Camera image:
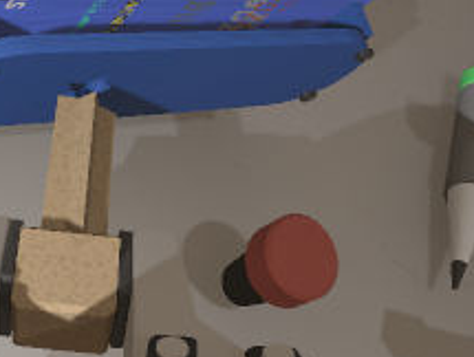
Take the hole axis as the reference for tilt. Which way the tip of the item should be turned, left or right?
It should be turned to the left.

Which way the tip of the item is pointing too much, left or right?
It points too much to the right.

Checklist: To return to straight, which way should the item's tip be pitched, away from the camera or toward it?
The tip should be pitched 24° toward the camera.

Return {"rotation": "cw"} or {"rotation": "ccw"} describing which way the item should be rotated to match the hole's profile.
{"rotation": "cw"}

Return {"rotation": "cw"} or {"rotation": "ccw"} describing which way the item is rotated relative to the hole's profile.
{"rotation": "ccw"}

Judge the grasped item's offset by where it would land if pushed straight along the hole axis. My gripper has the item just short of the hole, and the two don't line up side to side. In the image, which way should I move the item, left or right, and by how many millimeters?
Right, 1 mm

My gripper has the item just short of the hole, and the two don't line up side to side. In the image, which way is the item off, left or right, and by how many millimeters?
Left, 1 mm

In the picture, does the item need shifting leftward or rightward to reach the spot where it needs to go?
It needs shifting rightward.
